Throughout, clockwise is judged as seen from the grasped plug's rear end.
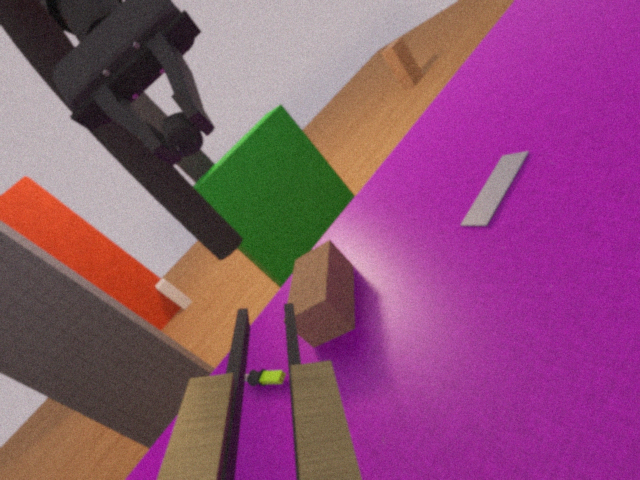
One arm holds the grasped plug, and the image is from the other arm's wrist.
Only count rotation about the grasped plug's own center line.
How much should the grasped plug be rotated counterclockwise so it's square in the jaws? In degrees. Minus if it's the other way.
-19
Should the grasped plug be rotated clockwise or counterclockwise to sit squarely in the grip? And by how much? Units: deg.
19° clockwise
